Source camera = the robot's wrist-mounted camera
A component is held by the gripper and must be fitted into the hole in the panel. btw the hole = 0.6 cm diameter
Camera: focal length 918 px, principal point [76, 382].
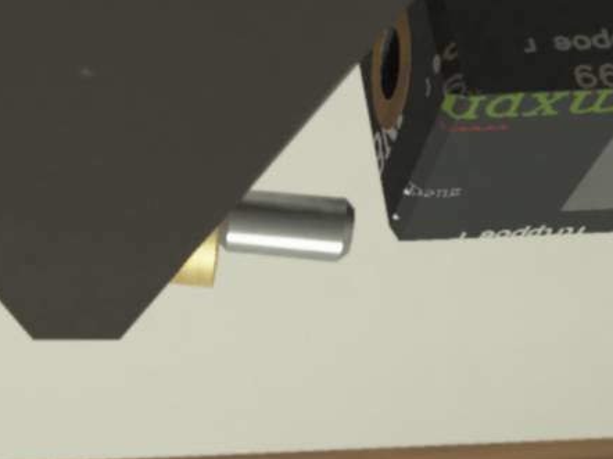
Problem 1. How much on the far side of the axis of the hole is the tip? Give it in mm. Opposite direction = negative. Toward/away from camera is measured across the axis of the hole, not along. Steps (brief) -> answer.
Tip at [351, 231], hole at [390, 63]
Gap along the axis ≈ 4.0 mm
Pushed straight in, it lands at [399, 229]
Its miss has a component of 14.9 px toward the camera
Scale that way ≈ 3.52 px/mm
Offset = 14.9 / 3.52 = 4.2 mm
=> -4.2
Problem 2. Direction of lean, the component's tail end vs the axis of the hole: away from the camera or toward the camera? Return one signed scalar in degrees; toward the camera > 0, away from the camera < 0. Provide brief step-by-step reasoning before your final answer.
If it were straight, the component would be seen about 76° from end-on
It's seen about 84° from end-on
Its tail end leans 84 - 76 = 8° away from the camera, so its tip points toward the camera
=> -8
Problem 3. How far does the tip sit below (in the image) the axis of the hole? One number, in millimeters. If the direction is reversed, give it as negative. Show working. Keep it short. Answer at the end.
Tip at [351, 231], hole at [390, 63]
Gap along the axis ≈ 4.0 mm
Pushed straight in, it lands at [399, 229]
Its miss has a component of 166.4 px down in the image
Scale that way ≈ 12.13 px/mm
Offset = 166.4 / 12.13 = 13.7 mm
=> 13.7
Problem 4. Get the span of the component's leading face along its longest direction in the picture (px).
46 px
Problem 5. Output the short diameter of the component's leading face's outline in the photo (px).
5 px
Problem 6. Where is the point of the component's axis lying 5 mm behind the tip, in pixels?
[291, 225]
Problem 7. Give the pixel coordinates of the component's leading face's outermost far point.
[349, 229]
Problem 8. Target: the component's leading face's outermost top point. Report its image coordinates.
[354, 208]
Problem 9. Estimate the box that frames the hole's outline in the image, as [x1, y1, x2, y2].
[380, 26, 400, 99]
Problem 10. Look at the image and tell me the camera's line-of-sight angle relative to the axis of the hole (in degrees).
74°
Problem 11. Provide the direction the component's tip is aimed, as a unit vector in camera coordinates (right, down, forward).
[0.98, 0.12, -0.16]
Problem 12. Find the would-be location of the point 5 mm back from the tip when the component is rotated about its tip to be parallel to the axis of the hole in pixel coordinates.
[291, 233]
